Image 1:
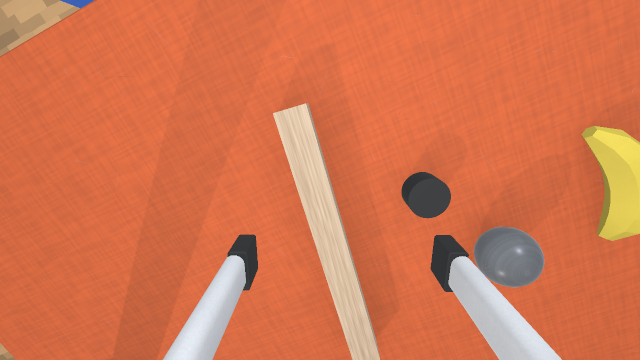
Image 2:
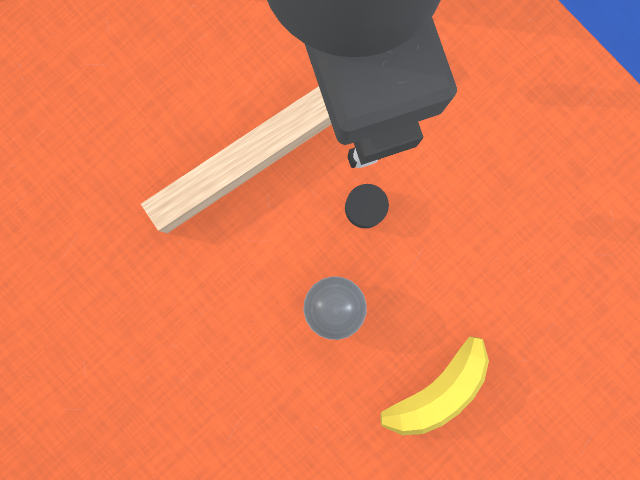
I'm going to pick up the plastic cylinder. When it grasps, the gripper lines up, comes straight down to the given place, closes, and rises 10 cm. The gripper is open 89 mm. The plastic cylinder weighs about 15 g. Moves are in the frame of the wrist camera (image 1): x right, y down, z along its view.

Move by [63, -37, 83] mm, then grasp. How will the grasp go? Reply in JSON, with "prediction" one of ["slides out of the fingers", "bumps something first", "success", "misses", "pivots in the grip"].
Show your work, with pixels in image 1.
Open fingertips: [358, 180] and [468, 180]
Their height above the table: 6 mm
Way in: clear.
The fingers overlap it by 15 mm from their tips.
Width at the pads: 31 mm
Once gripped, the pads press on it about 10° from head-on.
Weight: about 15 g
Center of mass: [425, 194], 10 mm horizontally from the middle of where it's gripped
The pads can hold that.
Answer: {"prediction": "success"}

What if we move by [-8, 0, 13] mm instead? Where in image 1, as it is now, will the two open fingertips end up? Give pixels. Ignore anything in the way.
[247, 246] and [407, 246]

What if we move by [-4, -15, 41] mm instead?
[266, 212] and [401, 213]

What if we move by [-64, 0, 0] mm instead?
[132, 252] and [305, 252]

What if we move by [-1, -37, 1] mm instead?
[255, 179] and [429, 179]

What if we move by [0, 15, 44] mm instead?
[272, 257] and [405, 258]

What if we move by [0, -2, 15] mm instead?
[264, 241] and [421, 242]

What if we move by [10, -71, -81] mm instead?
[219, 25] and [630, 21]
